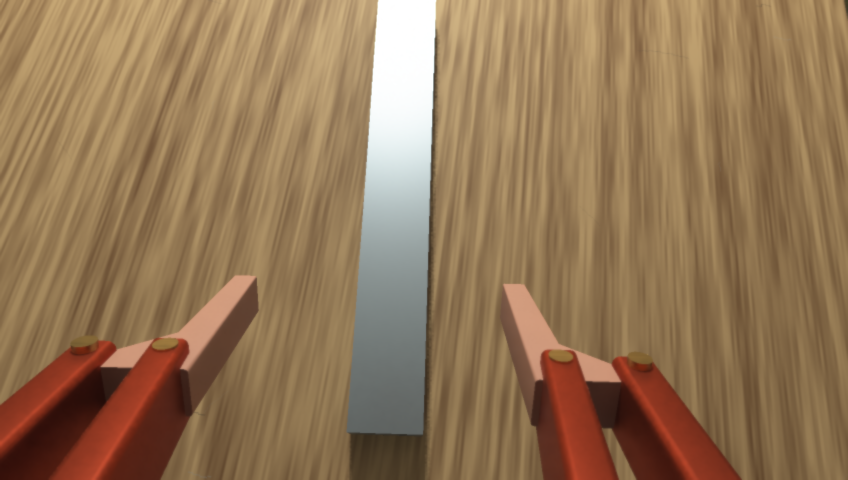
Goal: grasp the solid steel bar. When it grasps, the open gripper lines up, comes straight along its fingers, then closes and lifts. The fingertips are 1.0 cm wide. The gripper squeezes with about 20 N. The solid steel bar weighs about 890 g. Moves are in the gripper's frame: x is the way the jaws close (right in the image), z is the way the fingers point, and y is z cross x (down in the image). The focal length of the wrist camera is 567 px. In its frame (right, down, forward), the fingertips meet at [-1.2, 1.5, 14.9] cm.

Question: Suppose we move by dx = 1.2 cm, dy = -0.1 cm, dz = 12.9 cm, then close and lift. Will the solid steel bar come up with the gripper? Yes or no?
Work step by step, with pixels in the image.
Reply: Open fingertips: [358, 183] and [491, 187]
Their height above the table: 1.3 cm
Way in: clear.
The fingers overlap it by 0.8 cm from their tips.
Width at the pads: 3.0 cm
Once gripped, the pads press on it head-on.
Weight: about 890 g
Center of mass: [398, 186]
The pads can hold that.
Answer: Yes

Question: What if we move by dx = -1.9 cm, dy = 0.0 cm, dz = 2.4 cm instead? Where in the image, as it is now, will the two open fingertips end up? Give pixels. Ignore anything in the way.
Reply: [216, 259] and [428, 266]

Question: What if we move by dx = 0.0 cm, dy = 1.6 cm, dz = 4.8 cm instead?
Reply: [297, 280] and [478, 285]
